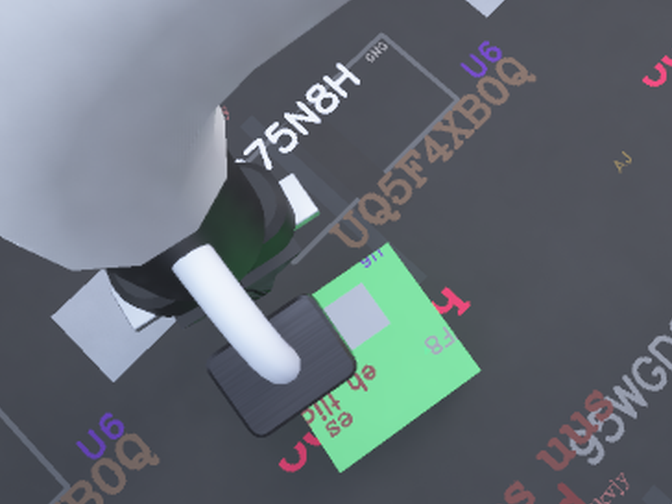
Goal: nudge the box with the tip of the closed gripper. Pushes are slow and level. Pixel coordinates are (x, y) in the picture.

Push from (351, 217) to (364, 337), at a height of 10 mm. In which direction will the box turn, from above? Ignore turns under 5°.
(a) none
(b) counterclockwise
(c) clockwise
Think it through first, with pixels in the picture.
In the picture, it goes mostly down.
The center of mass is at (367, 357).
The push's line passes through the center of mass.
Pushing down, through the center of mass, slides it with almost no turn.
Answer: a
